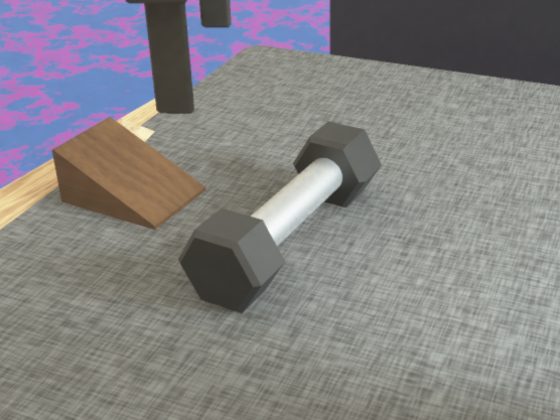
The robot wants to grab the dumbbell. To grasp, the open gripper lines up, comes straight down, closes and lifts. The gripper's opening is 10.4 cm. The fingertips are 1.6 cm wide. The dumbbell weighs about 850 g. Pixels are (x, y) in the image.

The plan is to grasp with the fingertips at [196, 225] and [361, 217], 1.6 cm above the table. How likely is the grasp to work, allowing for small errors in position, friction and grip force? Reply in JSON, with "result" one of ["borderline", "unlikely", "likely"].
{"result": "borderline"}
